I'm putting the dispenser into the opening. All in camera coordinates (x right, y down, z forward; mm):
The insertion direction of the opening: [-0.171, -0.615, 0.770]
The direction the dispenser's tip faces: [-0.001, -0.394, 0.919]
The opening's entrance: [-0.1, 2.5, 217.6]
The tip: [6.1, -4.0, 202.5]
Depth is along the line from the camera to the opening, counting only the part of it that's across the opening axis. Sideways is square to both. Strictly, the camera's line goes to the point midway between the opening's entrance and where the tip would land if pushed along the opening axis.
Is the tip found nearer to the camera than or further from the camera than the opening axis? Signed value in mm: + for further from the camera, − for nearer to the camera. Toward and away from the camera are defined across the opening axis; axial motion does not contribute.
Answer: -13.0
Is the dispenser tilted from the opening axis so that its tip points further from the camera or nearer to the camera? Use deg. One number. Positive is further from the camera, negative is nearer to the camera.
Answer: 17
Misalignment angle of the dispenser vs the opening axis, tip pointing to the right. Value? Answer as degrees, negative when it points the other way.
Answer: 6
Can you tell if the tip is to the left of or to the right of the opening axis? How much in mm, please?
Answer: right, 8.1 mm
